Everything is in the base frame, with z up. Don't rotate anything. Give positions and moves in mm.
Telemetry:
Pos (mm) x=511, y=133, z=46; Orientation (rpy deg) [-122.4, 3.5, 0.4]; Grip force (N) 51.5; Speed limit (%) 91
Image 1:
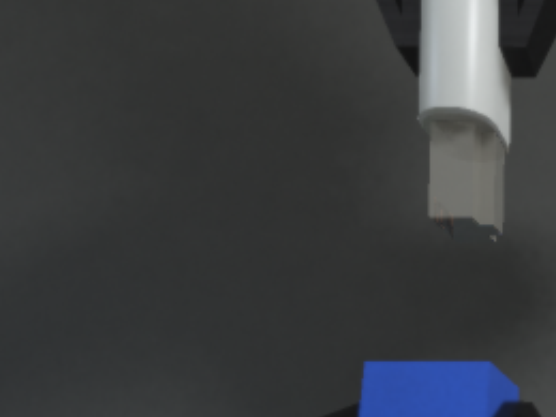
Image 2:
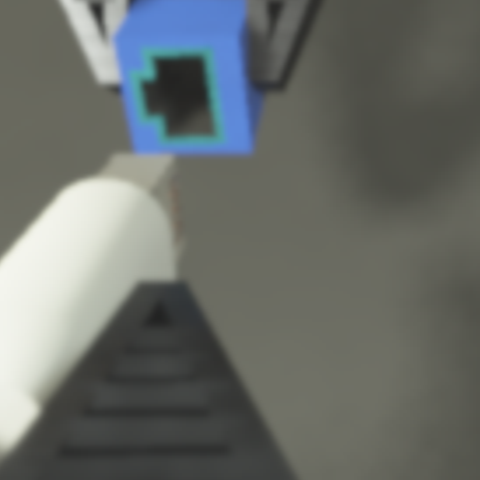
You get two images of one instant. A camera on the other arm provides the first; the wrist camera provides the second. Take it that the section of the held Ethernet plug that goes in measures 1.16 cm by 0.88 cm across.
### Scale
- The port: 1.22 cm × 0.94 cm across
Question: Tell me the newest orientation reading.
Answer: [-122.4, 3.5, 0.4]
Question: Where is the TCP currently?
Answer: x=511, y=133, z=46
